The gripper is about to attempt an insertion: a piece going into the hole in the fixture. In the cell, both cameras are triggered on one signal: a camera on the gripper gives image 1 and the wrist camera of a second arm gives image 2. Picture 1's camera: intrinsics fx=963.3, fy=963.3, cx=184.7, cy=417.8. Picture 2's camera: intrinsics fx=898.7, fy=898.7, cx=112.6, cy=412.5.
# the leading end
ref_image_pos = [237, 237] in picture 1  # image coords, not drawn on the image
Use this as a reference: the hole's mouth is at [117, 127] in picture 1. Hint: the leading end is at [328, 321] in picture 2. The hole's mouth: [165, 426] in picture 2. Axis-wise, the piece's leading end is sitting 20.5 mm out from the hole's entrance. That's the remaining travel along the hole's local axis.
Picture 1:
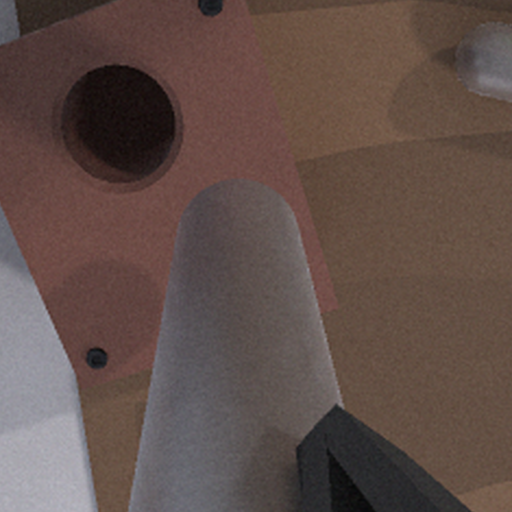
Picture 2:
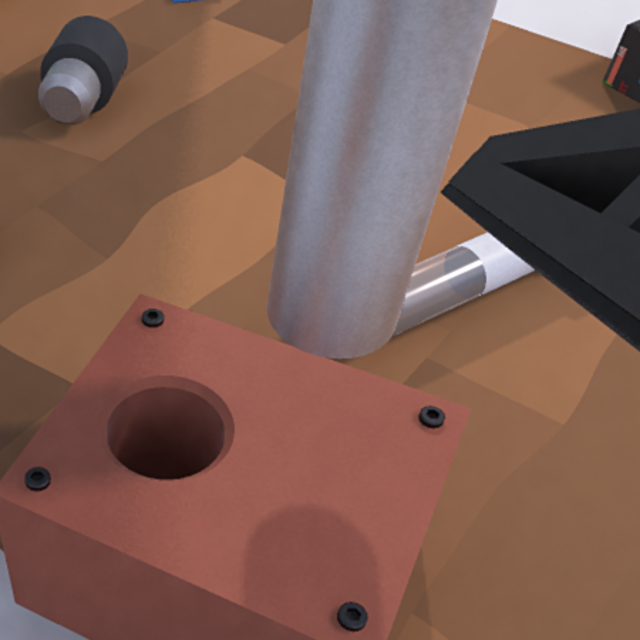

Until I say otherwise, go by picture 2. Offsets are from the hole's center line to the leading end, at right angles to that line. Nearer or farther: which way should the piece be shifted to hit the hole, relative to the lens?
Nearer

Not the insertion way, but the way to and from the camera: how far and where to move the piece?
8.7 mm closer to the camera

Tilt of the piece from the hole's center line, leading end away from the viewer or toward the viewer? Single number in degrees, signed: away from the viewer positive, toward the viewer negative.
0.0

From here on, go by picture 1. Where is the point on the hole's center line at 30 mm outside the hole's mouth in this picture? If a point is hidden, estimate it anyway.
[96, 161]

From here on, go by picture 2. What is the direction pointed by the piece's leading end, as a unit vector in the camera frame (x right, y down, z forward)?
[0.02, 0.64, 0.77]

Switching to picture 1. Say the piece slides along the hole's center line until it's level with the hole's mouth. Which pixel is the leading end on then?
[236, 206]

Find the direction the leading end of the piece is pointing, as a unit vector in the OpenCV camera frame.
[0.04, -0.44, 0.90]

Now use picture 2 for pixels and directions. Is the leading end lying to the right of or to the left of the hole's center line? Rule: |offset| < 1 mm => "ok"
Right

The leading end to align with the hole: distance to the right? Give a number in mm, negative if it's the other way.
-23.8

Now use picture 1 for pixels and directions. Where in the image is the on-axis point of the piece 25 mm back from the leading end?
[239, 286]

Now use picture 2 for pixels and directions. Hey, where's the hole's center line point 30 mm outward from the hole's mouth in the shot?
[170, 296]

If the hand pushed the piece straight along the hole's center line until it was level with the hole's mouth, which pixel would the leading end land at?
[309, 406]

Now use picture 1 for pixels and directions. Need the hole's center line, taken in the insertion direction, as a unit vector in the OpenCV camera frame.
[0.04, -0.44, 0.90]

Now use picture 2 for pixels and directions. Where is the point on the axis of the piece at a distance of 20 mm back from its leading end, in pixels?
[352, 217]
